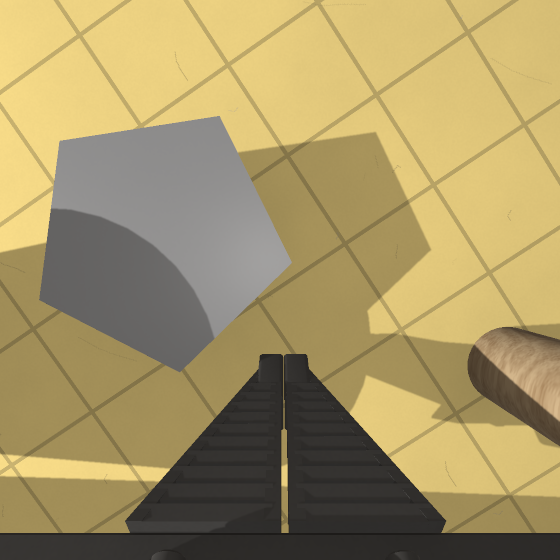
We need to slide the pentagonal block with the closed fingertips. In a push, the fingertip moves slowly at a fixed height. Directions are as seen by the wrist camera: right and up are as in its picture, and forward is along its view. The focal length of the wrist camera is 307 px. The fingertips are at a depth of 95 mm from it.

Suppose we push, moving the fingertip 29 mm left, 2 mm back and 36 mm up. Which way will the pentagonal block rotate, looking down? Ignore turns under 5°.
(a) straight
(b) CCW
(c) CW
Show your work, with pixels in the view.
The push goes from (283, 369) to (187, 253).
In the view, it goes mostly up.
The center of mass is at (175, 243).
The push's line passes through the center of mass.
Pushing up, through the center of mass, slides it with almost no turn.
Answer: a
